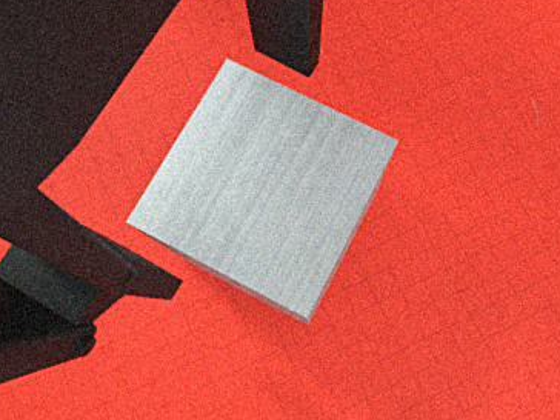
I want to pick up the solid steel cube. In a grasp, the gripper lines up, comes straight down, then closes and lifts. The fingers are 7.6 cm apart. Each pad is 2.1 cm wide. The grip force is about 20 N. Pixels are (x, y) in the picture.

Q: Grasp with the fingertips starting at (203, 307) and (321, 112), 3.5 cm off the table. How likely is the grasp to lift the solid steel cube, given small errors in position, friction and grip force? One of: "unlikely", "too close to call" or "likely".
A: likely
